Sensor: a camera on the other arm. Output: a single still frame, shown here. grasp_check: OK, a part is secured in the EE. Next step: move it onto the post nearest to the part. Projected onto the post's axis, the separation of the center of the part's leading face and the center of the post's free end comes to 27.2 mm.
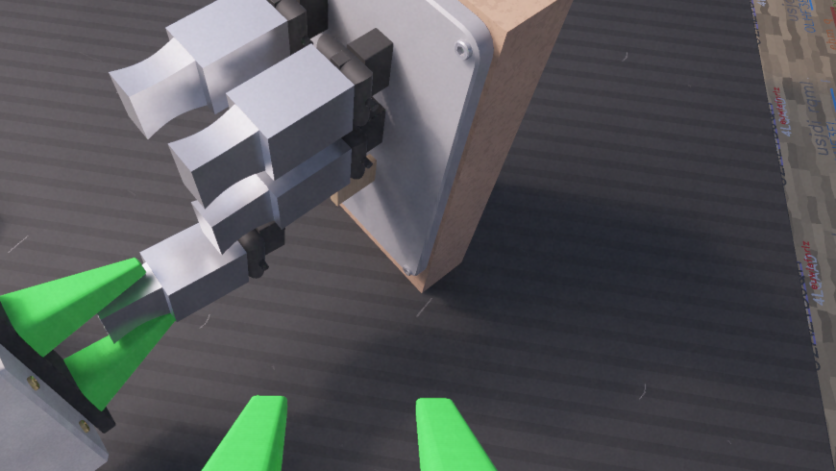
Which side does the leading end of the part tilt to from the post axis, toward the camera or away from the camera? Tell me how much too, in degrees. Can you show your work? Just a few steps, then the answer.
If it were straight, the part would be seen about 77° from end-on
It's seen about 72° from end-on
Its back end leans 77 - 72 = 5° toward the camera, so its leading end points away from the camera
Answer: away, 5 degrees
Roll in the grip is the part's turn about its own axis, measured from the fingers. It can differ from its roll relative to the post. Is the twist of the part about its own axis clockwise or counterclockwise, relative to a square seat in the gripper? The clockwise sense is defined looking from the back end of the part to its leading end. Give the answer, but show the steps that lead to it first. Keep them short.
Across its leading end, its midline runs from (273, 216) to (285, 231)
Square in the fingers, that would run from (273, 217) to (285, 229)
So it's rolled about 14° clockwise
Answer: clockwise
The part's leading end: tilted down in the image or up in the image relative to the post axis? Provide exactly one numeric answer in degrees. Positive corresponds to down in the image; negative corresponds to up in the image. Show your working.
Leading end at (279, 223)
50 mm back along its center line: (170, 282)
If it were straight, that would be at (176, 293)
The difference has a component of 12.5 px up in the image
At about 2.59 px/mm, that's 12.5 / 2.59 = 4.8 mm
Its back end leans asin(4.8 / 50) = 6° that way, so its leading end points down in the image
Answer: 6
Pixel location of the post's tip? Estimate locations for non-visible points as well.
(334, 193)
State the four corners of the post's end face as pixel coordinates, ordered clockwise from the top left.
(330, 179), (337, 186), (337, 206), (330, 199)
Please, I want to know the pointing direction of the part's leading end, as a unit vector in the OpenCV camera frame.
[0.80, -0.47, 0.38]
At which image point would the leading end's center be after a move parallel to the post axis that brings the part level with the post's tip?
(330, 189)
